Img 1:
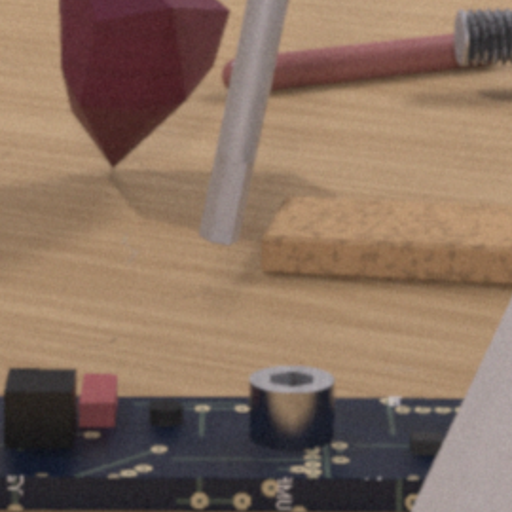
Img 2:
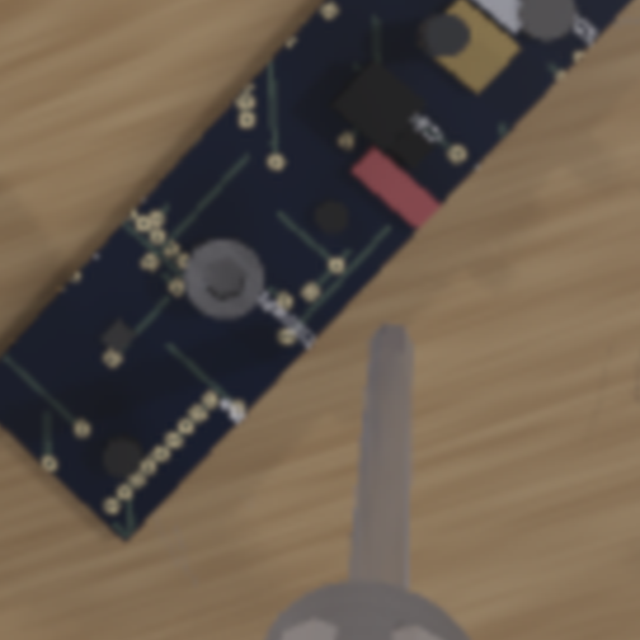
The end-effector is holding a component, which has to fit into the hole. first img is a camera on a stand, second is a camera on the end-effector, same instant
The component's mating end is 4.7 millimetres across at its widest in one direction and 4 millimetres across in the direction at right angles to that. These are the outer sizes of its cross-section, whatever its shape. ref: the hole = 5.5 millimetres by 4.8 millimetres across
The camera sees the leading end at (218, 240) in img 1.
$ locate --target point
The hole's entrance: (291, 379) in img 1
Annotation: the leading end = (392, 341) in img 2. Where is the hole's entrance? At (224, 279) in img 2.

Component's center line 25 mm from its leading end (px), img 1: (261, 30)
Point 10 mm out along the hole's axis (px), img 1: (292, 291)
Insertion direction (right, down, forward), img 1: [0.00, 0.98, 0.19]
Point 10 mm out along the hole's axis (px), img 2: (225, 289)
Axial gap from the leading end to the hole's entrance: 10.9 mm
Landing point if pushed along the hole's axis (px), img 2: (382, 327)
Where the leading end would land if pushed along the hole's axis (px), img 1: (218, 331)
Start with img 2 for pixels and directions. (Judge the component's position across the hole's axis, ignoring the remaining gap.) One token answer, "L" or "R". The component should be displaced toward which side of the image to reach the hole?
L
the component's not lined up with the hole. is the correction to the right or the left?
to the left
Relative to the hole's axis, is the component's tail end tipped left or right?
Left
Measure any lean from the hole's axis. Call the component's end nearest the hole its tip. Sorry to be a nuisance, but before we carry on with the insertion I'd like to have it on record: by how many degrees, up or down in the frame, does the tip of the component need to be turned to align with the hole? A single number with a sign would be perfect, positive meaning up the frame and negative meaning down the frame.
-9.3°
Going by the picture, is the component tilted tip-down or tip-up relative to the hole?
tip-up
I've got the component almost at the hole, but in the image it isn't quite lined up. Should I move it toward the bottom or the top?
top
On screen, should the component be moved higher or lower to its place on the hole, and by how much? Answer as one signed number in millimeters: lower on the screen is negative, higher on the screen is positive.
+5.3 mm
